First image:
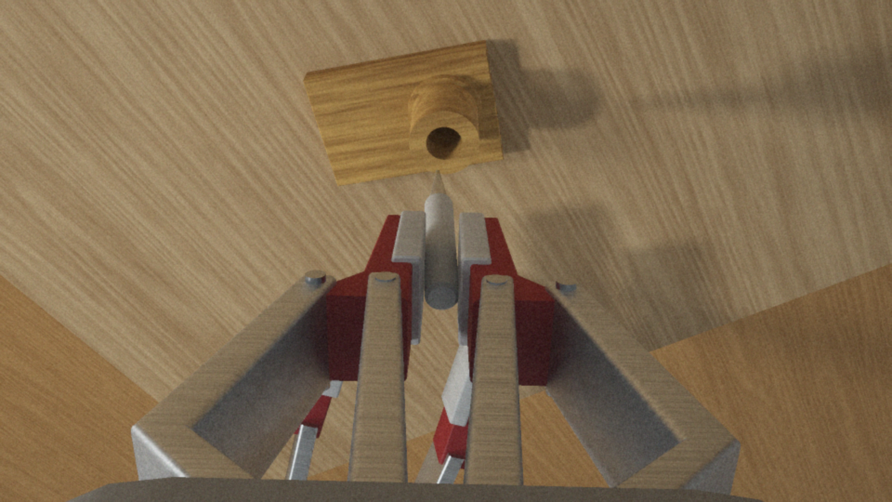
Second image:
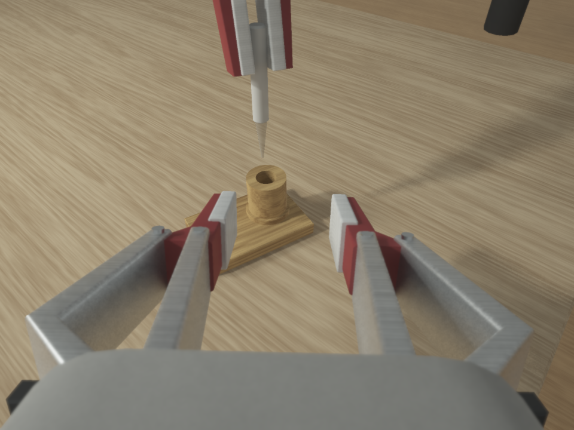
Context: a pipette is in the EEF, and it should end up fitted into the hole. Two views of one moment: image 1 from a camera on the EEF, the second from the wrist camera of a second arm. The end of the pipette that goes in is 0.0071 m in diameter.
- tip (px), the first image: (437, 171)
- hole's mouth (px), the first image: (444, 143)
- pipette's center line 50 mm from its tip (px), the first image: (440, 243)
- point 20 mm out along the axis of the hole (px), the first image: (443, 169)
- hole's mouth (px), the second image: (266, 177)
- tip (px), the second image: (262, 157)
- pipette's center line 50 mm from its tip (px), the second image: (259, 78)
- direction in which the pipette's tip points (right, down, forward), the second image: [0.00, 0.77, 0.64]
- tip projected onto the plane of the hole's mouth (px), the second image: (263, 179)
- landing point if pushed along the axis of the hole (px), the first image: (438, 148)
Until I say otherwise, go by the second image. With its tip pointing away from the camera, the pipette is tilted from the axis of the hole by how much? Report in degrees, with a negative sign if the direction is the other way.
-5
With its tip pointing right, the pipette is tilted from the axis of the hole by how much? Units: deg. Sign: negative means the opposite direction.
-1
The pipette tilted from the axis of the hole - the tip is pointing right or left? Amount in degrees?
left, 1°
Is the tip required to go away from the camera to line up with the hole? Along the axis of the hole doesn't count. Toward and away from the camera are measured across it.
yes
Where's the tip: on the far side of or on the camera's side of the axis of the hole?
camera's side
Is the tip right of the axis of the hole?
no
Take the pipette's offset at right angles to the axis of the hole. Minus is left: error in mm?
-1.6 mm
